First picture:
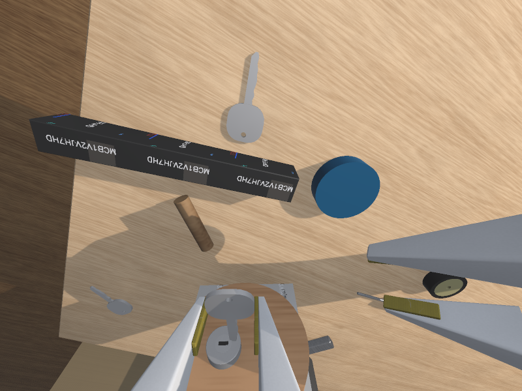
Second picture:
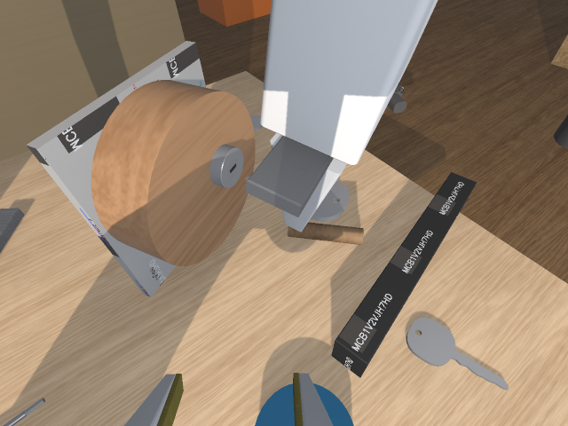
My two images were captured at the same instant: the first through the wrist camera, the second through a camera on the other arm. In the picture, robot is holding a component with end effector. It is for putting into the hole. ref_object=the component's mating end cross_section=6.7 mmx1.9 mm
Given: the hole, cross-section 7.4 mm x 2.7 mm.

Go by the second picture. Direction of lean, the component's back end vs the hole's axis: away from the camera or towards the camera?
Towards
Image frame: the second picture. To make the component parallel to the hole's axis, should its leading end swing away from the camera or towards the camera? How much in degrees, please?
5° towards
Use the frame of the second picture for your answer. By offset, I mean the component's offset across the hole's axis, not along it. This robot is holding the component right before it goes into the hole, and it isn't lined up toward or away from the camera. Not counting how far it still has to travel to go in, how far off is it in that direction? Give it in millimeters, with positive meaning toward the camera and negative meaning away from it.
+11 mm
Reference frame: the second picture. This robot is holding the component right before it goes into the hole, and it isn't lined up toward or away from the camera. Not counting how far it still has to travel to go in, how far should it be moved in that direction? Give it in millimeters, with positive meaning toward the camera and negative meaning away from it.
-11 mm
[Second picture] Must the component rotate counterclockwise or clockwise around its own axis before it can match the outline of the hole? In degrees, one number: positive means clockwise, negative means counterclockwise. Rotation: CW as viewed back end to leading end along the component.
0
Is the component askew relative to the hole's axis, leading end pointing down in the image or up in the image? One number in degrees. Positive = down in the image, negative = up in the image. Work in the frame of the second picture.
2
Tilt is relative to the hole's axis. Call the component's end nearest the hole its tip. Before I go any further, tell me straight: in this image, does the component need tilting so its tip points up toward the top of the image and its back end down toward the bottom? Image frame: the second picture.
Yes
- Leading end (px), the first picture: [234, 339]
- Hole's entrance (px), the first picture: [223, 343]
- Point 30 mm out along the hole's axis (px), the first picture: [219, 320]
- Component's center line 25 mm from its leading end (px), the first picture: [232, 322]
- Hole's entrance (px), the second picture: [233, 168]
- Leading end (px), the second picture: [245, 179]
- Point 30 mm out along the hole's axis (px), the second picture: [276, 181]
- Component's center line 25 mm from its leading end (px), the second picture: [284, 189]
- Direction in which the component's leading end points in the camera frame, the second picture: [-0.89, -0.26, 0.38]
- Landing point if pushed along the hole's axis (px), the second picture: [223, 172]
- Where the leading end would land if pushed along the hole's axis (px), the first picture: [236, 350]
